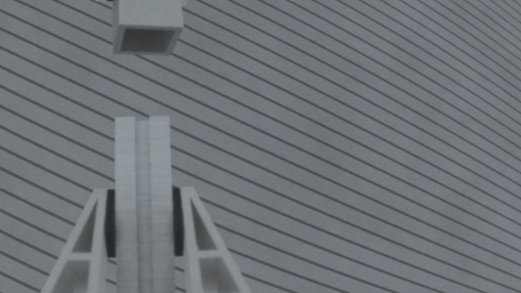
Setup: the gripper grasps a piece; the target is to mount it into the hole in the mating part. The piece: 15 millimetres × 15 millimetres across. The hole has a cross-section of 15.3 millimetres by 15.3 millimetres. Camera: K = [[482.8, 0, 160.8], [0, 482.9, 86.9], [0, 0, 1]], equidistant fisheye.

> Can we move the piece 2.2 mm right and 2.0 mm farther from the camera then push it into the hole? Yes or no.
No. Turn the piece 9.7° clockwise, as seen from its tail end. Then make that move, and slide it straight in.
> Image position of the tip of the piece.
(142, 124)
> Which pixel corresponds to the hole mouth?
(146, 41)
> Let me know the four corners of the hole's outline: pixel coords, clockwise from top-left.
(125, 28), (175, 30), (165, 52), (119, 51)
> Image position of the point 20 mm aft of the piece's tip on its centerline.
(143, 192)
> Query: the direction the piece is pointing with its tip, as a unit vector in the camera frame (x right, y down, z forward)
[-0.03, -0.93, 0.36]
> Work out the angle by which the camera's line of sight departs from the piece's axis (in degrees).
73.5
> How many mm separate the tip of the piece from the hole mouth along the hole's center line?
28.2 mm
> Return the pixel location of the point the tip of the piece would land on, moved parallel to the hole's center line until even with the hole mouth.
(139, 38)
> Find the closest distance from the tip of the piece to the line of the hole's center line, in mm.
3.0
